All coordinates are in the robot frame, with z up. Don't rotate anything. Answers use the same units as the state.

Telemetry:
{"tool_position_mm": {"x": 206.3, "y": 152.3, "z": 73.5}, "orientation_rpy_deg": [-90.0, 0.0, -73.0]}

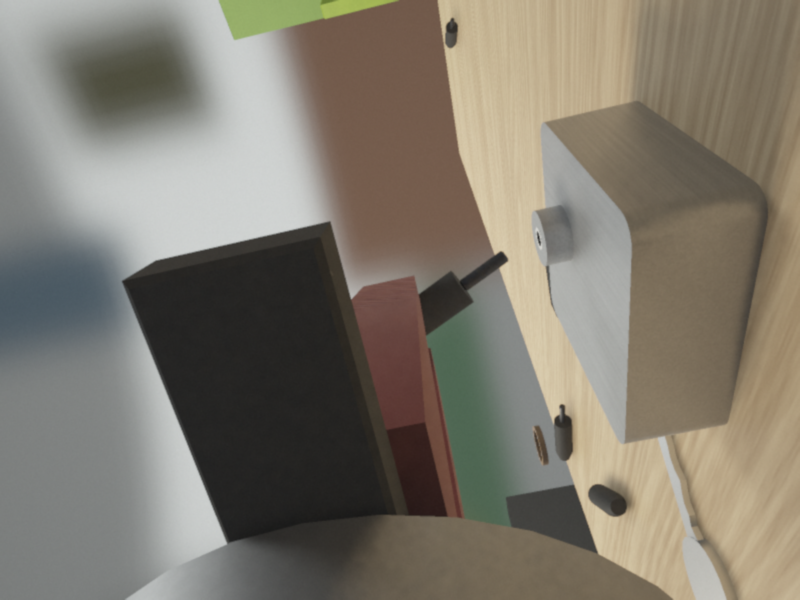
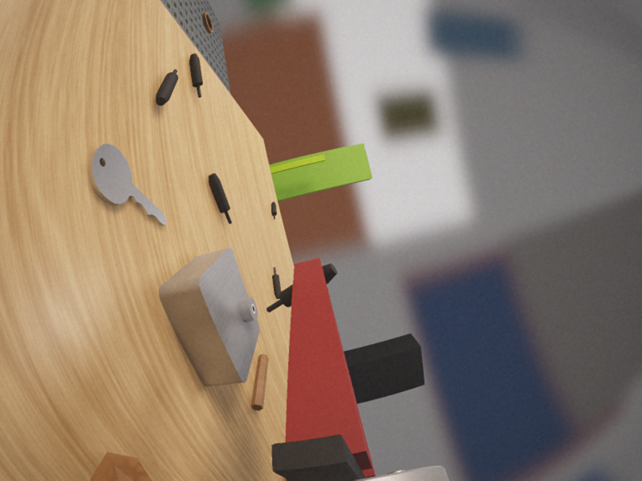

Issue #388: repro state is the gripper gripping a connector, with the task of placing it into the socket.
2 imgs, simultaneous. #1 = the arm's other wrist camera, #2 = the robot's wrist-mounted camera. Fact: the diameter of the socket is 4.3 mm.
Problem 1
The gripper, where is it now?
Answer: {"x": 206.3, "y": 152.3, "z": 73.5}
